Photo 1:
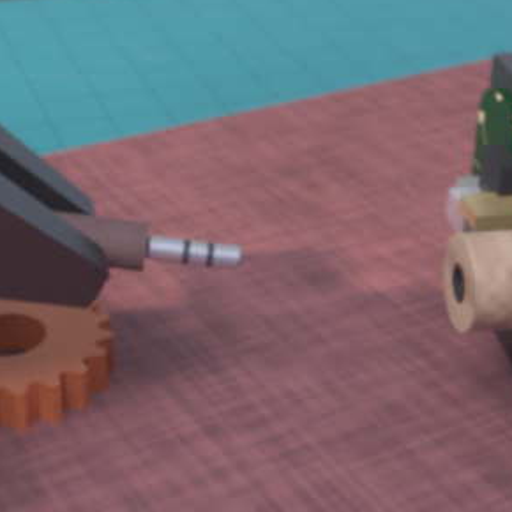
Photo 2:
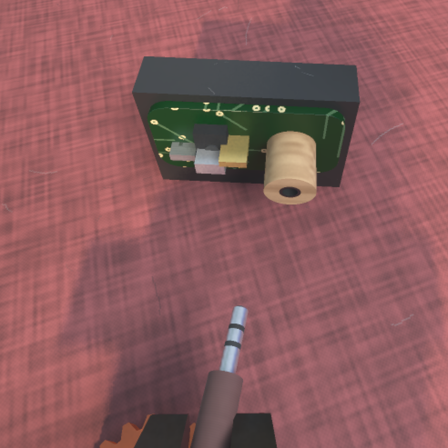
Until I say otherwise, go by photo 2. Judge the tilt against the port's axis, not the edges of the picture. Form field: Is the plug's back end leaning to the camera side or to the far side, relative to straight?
The back end leans 8° to the camera side.
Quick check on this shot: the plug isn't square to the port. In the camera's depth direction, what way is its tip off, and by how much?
Away from the camera, 8°
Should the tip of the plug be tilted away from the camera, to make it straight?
No
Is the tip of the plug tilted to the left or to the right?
The tip is tilted to the right.
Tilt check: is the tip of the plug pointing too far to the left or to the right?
right
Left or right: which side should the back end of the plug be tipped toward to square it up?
Right
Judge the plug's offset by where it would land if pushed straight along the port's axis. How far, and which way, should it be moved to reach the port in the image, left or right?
10.2 mm right
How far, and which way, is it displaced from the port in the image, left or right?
10.2 mm left
